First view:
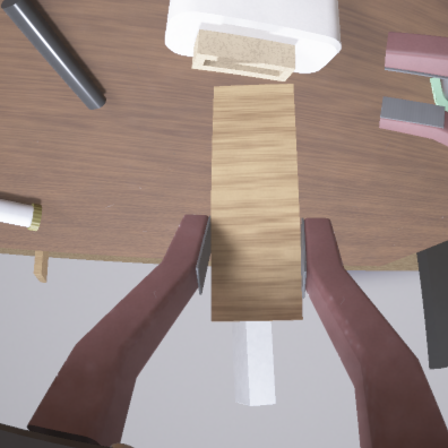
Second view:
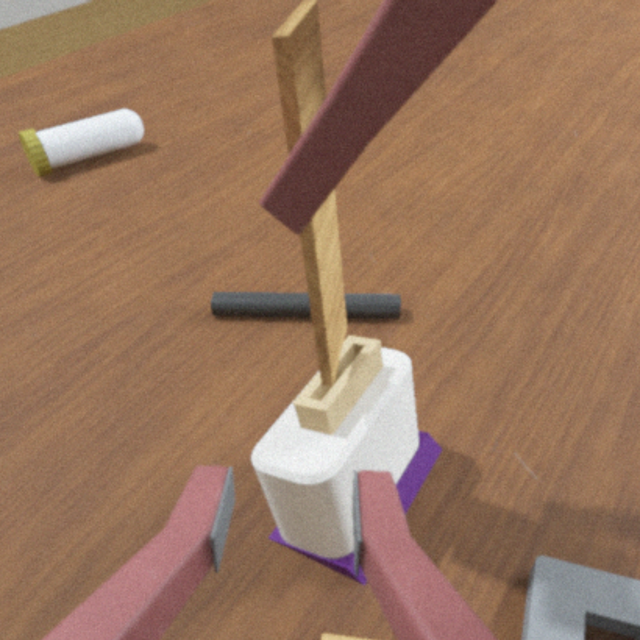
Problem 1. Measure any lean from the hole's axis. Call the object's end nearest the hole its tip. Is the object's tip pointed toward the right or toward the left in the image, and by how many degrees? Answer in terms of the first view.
Toward the left, 2°
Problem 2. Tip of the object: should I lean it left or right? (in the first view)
Right.
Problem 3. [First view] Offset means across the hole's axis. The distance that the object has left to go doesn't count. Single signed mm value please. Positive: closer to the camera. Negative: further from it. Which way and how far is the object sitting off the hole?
1.4
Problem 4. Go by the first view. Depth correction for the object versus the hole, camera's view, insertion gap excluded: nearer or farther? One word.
farther
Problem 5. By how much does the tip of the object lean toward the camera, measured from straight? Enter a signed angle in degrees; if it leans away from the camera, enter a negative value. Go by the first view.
-5°
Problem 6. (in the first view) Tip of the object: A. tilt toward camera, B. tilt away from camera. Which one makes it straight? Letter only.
A
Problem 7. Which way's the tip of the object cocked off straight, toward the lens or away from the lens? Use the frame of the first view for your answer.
Away
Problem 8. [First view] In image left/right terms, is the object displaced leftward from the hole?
No
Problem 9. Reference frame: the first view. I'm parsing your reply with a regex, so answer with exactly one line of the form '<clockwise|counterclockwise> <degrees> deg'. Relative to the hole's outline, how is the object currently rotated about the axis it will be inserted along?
counterclockwise 20 deg
